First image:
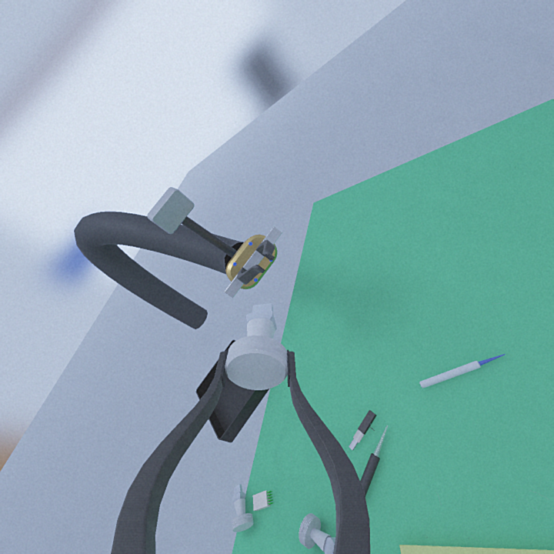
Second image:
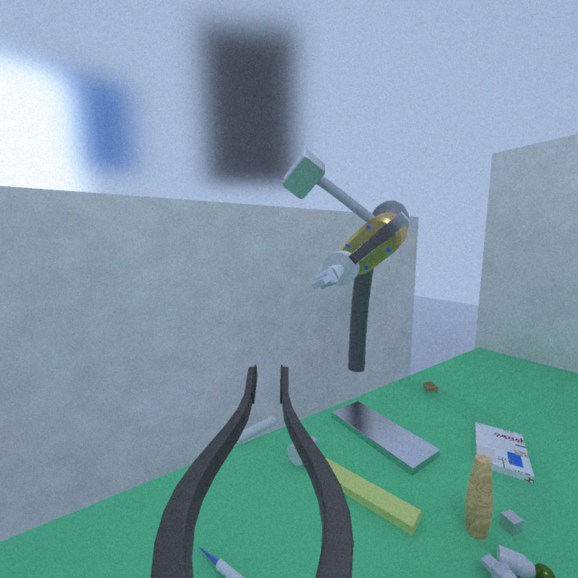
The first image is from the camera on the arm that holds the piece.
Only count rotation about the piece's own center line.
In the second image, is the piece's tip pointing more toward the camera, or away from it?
Toward

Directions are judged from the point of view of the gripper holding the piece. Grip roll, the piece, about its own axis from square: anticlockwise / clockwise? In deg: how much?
Anticlockwise, 11 degrees

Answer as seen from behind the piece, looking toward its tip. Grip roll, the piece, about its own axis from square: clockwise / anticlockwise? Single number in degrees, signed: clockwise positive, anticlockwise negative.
-11
